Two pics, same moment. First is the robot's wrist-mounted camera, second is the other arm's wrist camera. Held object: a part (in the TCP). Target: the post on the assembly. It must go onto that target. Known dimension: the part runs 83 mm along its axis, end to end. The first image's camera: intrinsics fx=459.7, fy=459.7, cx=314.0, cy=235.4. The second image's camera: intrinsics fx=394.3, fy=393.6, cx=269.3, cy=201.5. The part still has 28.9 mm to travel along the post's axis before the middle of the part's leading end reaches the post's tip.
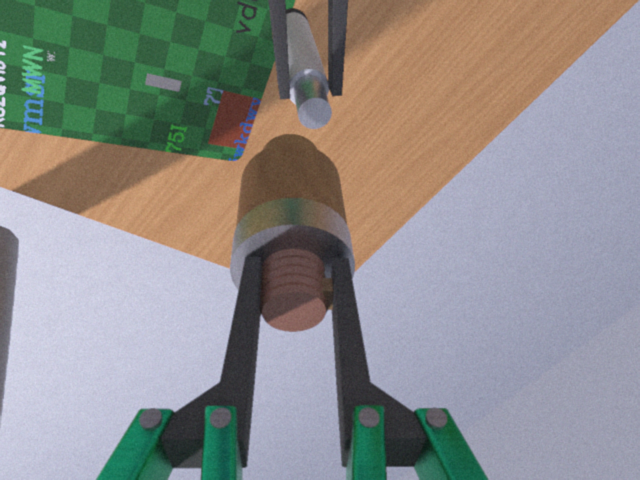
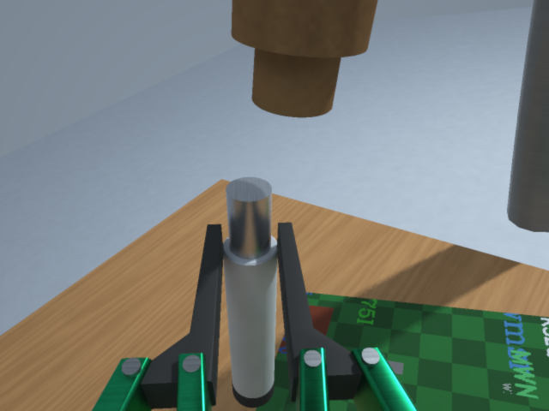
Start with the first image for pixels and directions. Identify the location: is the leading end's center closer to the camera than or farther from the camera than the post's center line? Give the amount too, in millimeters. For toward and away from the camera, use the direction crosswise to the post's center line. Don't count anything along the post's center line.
3 mm farther
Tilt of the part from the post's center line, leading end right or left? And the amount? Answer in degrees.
3.9° right
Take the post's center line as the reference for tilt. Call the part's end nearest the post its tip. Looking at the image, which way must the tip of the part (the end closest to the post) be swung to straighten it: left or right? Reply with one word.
left
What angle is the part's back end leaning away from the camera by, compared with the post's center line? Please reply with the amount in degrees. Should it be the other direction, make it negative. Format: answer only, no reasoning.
-0.9
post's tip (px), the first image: (314, 113)
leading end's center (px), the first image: (290, 159)
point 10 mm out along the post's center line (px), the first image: (317, 124)
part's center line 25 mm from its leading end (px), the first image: (291, 195)
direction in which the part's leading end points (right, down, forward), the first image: [-0.05, -0.67, 0.74]
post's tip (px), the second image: (248, 188)
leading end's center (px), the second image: (292, 102)
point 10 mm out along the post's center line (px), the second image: (248, 163)
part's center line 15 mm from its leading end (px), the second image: (297, 53)
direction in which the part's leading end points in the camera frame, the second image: [-0.08, 0.82, 0.56]
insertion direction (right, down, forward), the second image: [-0.01, 0.83, 0.56]
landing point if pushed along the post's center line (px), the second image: (288, 179)
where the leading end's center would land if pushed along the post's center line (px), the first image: (285, 126)
